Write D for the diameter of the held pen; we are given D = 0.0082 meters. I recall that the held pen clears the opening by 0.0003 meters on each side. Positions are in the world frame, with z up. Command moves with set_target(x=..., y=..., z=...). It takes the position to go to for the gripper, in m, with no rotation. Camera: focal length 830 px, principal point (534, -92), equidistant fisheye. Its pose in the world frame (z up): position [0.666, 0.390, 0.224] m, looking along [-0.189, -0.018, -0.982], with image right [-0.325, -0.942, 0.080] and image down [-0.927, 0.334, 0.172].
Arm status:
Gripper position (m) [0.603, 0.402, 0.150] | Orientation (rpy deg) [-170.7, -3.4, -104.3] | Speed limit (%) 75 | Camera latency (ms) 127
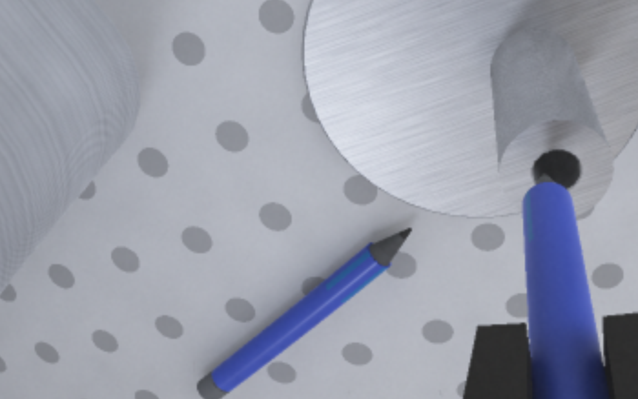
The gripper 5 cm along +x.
set_target(x=0.653, y=0.402, z=0.150)

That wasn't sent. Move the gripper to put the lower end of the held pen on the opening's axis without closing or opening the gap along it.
set_target(x=0.601, y=0.400, z=0.150)
